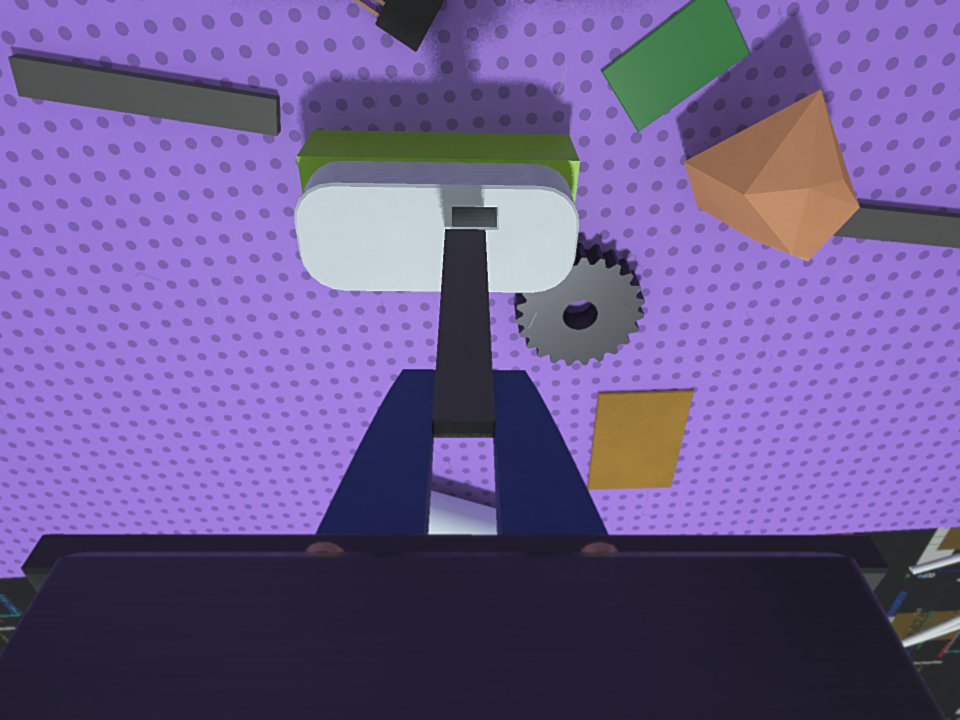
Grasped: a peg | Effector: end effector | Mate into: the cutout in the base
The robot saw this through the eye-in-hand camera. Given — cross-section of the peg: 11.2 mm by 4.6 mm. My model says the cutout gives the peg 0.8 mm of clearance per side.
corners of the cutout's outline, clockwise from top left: x=452, y=207, x=497, y=207, x=496, y=228, x=452, y=227
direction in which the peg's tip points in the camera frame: [-0.02, -0.61, 0.79]
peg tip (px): x=465, y=236

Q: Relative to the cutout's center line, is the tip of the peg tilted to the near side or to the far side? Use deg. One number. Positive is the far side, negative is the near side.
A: 0
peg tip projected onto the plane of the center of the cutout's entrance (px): x=465, y=227
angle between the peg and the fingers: 0°
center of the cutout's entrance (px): x=474, y=217

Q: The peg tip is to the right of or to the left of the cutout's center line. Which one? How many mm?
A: 2.7 mm left

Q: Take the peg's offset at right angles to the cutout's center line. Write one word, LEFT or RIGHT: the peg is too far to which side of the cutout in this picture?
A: LEFT

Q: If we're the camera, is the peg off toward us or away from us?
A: away from us

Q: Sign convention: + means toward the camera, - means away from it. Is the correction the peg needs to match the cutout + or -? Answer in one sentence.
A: The correction is +.
